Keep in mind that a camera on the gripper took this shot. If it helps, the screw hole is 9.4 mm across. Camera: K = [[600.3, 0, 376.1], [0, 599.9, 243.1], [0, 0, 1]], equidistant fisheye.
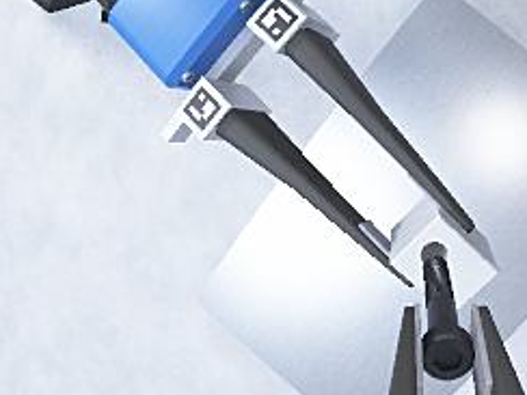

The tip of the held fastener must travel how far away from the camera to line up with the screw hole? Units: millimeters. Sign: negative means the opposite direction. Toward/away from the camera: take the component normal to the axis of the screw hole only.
3
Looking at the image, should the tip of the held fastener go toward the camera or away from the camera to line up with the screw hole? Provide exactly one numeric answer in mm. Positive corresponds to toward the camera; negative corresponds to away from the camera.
-3
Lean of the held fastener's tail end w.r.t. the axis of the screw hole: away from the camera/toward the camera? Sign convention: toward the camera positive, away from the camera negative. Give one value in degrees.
0.2
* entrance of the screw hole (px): (434, 255)
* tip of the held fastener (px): (435, 266)
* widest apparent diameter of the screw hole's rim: 28 px
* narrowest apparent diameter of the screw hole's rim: 26 px
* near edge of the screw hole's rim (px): (432, 241)
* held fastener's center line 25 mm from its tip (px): (440, 301)
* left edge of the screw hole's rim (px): (420, 257)
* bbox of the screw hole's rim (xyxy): [420, 241, 448, 267]
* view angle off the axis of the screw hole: 21.3 deg
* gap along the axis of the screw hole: 18 mm
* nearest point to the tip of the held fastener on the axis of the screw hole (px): (437, 275)
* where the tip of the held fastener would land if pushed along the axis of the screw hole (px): (432, 246)
